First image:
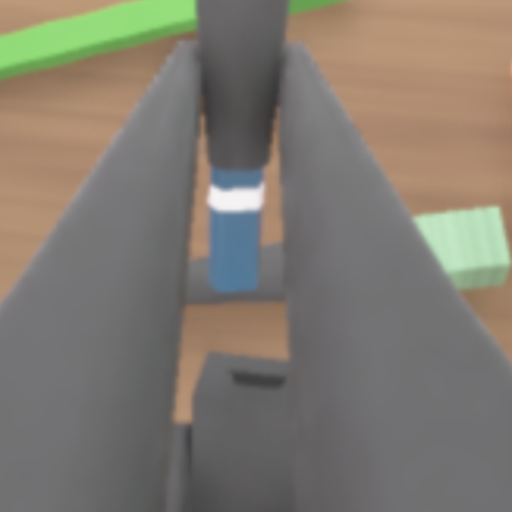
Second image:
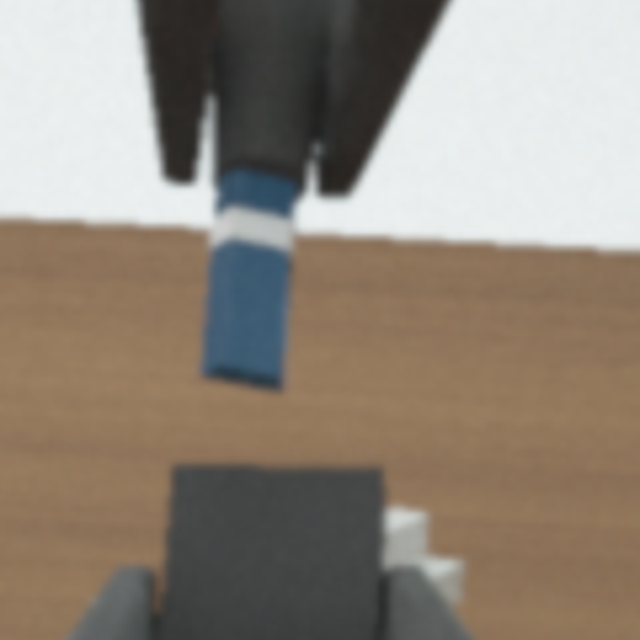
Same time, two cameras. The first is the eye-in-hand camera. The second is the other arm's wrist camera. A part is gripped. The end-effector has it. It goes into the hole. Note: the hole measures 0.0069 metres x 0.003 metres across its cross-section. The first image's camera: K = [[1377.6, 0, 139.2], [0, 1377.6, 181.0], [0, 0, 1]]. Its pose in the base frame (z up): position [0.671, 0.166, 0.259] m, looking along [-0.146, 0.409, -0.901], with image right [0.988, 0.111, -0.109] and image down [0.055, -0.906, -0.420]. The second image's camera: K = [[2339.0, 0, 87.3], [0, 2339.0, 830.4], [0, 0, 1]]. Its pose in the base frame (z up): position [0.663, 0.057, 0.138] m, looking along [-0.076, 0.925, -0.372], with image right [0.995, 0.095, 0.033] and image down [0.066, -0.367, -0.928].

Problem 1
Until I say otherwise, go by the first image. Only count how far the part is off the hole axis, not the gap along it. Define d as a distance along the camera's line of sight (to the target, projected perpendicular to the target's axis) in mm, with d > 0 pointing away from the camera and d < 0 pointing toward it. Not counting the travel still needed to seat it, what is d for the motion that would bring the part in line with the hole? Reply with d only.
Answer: -2.7
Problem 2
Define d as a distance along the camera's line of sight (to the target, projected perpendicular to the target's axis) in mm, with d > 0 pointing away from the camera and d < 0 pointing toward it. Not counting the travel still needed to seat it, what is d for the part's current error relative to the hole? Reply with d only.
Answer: 2.7
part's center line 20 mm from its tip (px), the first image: (239, 128)
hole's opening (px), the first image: (258, 378)
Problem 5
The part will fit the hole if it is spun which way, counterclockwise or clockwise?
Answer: clockwise
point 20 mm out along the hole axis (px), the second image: (298, 248)
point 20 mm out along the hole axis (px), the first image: (262, 226)
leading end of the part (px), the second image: (245, 378)
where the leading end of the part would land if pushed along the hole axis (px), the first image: (233, 366)
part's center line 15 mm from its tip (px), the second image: (259, 197)
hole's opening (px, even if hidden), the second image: (281, 501)
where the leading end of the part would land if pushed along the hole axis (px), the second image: (235, 516)
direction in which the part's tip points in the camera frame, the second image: [-0.09, 0.94, -0.34]
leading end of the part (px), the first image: (235, 287)
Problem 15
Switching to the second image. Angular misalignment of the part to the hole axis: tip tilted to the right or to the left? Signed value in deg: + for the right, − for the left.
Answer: 0
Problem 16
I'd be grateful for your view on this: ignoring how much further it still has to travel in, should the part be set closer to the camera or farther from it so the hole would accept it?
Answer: closer
